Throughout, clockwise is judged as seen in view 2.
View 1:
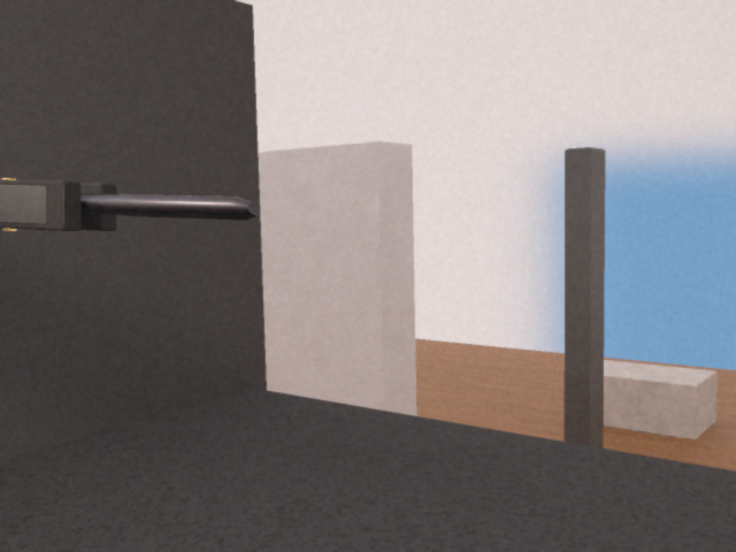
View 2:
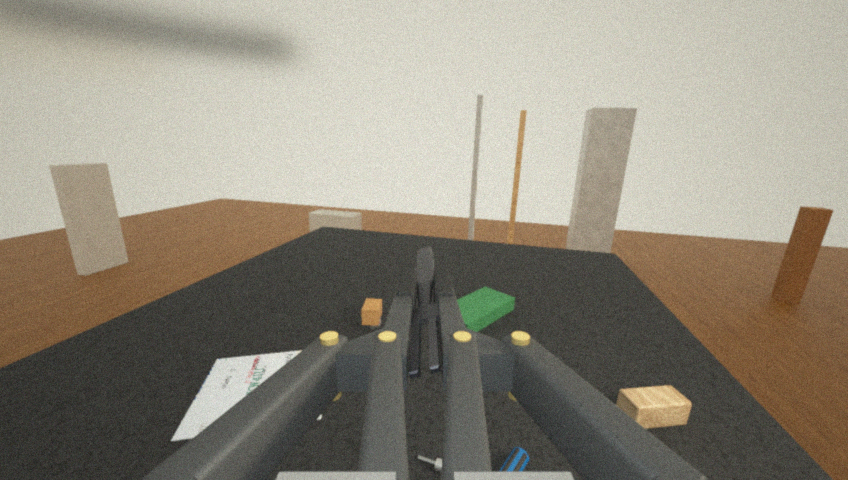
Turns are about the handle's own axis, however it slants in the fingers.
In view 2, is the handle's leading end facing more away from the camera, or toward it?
Away

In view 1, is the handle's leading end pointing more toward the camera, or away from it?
Toward

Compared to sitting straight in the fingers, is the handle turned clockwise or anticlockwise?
Anticlockwise
